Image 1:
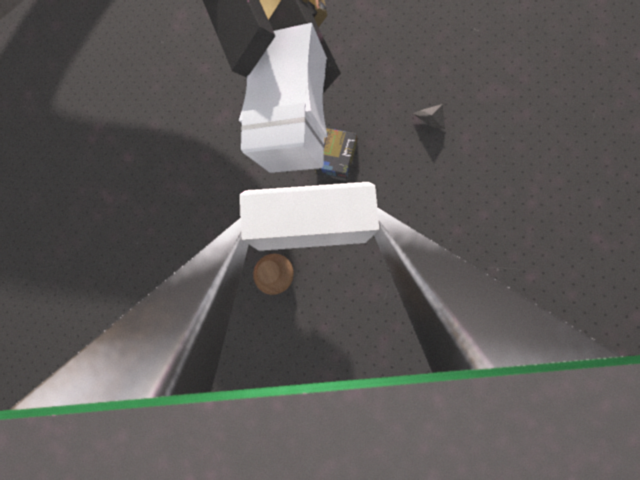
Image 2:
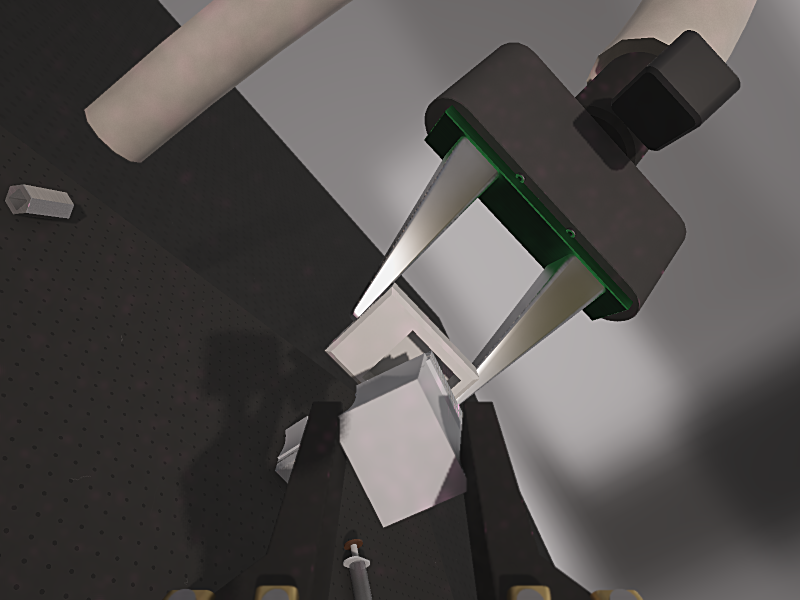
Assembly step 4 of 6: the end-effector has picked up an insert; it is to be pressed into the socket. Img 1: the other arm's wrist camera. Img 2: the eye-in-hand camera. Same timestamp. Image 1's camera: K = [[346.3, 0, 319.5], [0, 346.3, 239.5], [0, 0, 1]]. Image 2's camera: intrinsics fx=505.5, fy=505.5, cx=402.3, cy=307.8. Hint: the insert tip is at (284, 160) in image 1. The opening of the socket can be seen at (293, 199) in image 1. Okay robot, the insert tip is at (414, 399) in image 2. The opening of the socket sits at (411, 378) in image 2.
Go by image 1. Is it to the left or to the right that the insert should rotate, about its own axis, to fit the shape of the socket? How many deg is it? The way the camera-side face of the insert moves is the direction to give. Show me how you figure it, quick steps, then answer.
Across its tip, its midline runs from (257, 163) to (313, 157)
Matched to the socket, that would run from (254, 160) to (314, 161)
So it's rolled about 17° to the left
Answer: 17° right
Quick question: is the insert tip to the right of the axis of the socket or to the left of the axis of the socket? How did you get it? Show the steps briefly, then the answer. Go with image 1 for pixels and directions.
Tip at (284, 160), socket at (293, 199)
Gap along the axis ≈ 16.9 mm
Pushed straight in, it lands at (287, 200)
Its miss has a component of 6.6 px to the left
Scale that way ≈ 2.46 px/mm
Offset = 6.6 / 2.46 = 2.7 mm
Answer: left
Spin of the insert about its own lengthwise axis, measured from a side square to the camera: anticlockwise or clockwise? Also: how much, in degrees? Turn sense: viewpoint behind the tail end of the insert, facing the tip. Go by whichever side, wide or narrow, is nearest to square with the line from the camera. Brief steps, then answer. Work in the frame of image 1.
Across its tip, its midline runs from (257, 163) to (313, 157)
Square to the camera, that would run from (254, 159) to (314, 162)
So it's rolled about 23° clockwise
Answer: 23° clockwise
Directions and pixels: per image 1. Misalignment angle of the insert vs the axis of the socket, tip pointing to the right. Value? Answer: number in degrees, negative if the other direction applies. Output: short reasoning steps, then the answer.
Tip at (284, 160)
50 mm back along its center line: (287, 50)
If it were straight, that would be at (277, 50)
The difference has a component of 9.7 px to the right
At about 2.31 px/mm, that's 9.7 / 2.31 = 4.2 mm
Its tail end leans asin(4.2 / 50) = 5° that way, so its tip points to the left
Answer: -5
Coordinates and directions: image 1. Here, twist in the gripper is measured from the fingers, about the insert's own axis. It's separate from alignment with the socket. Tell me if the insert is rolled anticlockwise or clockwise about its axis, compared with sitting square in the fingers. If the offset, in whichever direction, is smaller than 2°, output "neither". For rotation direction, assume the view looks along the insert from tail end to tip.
anticlockwise
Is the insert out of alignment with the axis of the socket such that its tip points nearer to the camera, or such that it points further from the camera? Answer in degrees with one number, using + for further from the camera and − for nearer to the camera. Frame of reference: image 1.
1
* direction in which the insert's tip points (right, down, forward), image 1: [-0.01, 0.99, -0.13]
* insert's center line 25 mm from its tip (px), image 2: (408, 422)
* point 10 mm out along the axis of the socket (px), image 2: (410, 386)
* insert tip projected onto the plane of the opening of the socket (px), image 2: (415, 385)
